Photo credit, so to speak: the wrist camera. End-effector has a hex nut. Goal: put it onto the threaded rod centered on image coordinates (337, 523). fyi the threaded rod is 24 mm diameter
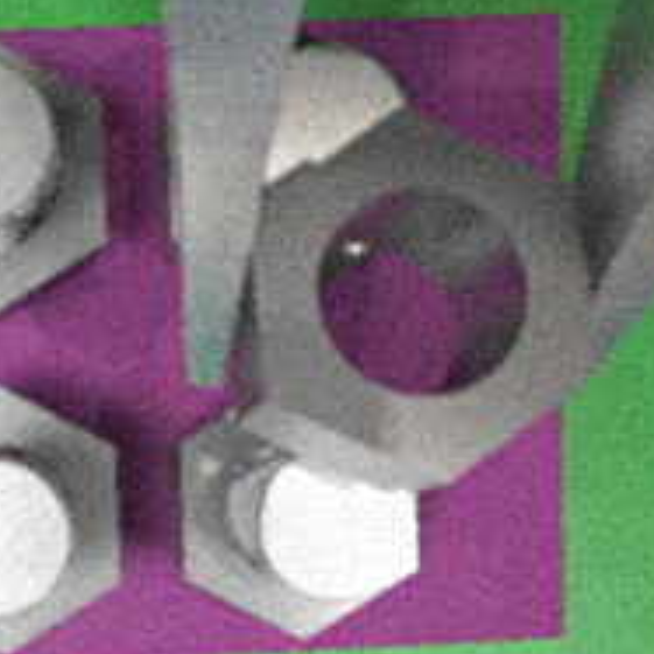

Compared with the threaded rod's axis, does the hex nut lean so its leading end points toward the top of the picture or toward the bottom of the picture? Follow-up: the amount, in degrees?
down, 9.4°
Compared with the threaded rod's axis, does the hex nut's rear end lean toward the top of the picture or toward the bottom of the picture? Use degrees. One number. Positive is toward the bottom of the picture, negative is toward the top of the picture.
-9.4
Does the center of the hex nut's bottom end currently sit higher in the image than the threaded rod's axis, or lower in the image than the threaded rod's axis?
higher
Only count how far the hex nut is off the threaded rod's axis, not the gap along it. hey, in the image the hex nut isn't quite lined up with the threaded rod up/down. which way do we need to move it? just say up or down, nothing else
down
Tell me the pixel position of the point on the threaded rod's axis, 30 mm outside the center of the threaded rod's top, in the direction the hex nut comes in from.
[418, 558]
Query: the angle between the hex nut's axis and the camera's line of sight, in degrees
22.1°
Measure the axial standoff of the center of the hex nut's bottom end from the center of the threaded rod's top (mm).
4.7 mm
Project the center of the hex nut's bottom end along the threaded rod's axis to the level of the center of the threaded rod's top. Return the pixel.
[354, 335]
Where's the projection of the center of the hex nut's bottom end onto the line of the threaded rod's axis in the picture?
[347, 527]
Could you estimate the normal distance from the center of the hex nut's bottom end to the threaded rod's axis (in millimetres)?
26.7 mm
